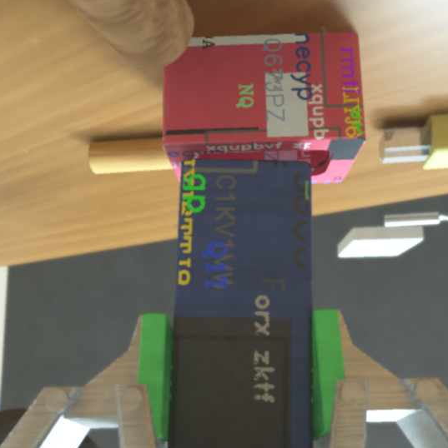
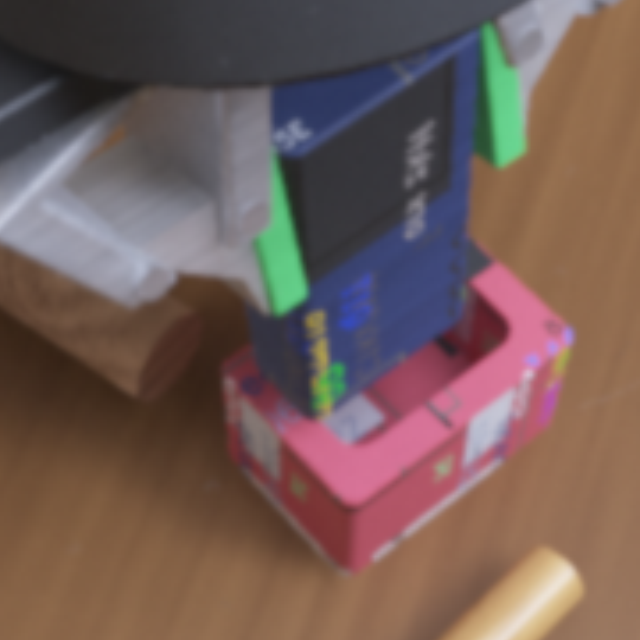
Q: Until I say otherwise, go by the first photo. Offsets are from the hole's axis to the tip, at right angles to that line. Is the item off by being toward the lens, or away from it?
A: Toward the lens, 5 mm.
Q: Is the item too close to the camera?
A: Yes.
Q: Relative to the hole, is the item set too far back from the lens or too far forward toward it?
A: Too far forward toward the lens, 5 mm.
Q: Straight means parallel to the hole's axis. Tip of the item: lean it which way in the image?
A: Left
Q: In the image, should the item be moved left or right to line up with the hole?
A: Right
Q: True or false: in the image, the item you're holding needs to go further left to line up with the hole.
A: False
